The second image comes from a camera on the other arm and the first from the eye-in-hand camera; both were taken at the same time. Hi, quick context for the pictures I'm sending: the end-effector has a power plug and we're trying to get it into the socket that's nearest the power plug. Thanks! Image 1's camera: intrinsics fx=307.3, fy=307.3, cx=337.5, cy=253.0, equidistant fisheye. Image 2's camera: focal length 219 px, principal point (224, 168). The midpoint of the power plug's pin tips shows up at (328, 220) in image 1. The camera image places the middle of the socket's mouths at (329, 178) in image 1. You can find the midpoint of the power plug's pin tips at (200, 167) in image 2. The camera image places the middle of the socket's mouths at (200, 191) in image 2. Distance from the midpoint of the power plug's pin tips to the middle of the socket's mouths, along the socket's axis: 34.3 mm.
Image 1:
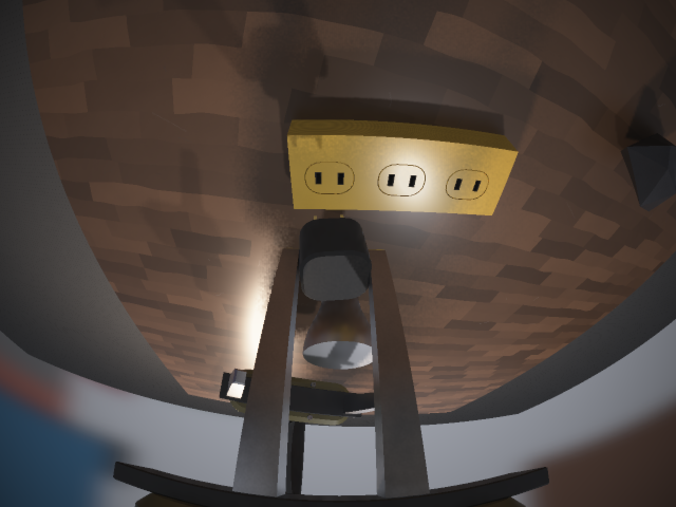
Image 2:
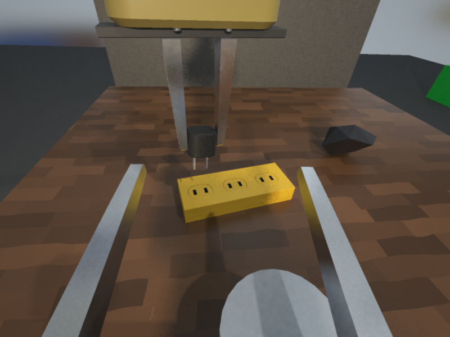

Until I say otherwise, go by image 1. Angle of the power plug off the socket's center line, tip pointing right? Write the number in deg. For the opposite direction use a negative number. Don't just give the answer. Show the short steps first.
Tip at (328, 220)
30 mm back along its center line: (333, 260)
If it were straight, that would be at (326, 269)
The difference has a component of 6.8 px right
At about 2.43 px/mm, that's 6.8 / 2.43 = 2.8 mm
Its back end leans asin(2.8 / 30) = 5° that way, so its tip points left
Answer: -5
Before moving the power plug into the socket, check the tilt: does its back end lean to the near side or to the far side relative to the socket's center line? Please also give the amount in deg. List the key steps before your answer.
Tip at (328, 220)
30 mm back along its center line: (333, 260)
If it were straight, that would be at (326, 269)
The difference has a component of 7.4 px to the near side
At about 1.54 px/mm, that's 7.4 / 1.54 = 4.8 mm
Its back end leans asin(4.8 / 30) = 9° that way, so its tip points to the far side
Answer: 9° to the near side
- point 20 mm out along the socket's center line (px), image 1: (328, 200)
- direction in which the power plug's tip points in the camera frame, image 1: [-0.10, -0.63, 0.77]
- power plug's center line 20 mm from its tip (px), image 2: (200, 149)
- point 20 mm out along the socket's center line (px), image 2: (199, 177)
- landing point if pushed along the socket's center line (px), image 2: (200, 191)
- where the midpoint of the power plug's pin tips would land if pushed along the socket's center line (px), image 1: (329, 180)
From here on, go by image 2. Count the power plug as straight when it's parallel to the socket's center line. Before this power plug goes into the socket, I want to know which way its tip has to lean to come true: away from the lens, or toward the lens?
Away from the lens
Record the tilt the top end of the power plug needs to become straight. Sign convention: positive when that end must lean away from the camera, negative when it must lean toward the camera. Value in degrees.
-10°
